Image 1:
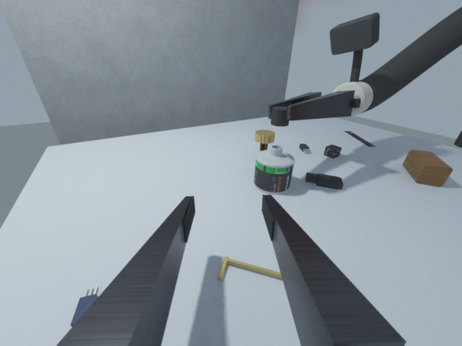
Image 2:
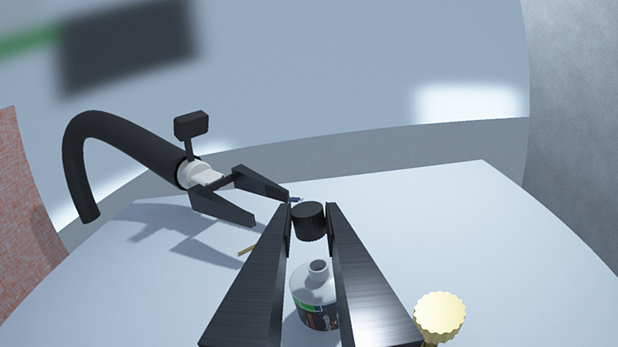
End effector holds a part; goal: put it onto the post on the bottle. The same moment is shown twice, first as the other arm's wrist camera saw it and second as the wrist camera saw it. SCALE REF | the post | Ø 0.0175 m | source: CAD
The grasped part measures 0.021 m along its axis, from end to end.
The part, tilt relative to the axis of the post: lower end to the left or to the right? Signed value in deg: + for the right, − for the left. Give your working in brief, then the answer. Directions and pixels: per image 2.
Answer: Lower end at (311, 232)
20 mm back along its center line: (306, 209)
If it were straight, that would be at (306, 209)
The difference has a component of 0.1 px to the right
At about 1.4 px/mm, that's 0.1 / 1.4 = 0.1 mm
Its top leans asin(0.1 / 20) = 0° that way
Answer: 0
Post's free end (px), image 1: (276, 147)
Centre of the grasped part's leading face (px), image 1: (279, 124)
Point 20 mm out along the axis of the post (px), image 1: (278, 133)
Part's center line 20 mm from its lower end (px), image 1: (281, 108)
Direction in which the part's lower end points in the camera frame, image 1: [-0.01, 0.87, 0.50]
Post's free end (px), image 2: (317, 265)
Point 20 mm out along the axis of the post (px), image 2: (313, 246)
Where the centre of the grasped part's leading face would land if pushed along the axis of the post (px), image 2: (317, 264)
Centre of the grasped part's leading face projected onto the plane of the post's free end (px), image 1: (276, 147)
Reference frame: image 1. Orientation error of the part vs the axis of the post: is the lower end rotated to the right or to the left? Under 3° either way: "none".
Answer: none
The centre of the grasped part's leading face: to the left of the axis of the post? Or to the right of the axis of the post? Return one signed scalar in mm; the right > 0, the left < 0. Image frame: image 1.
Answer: -0.7
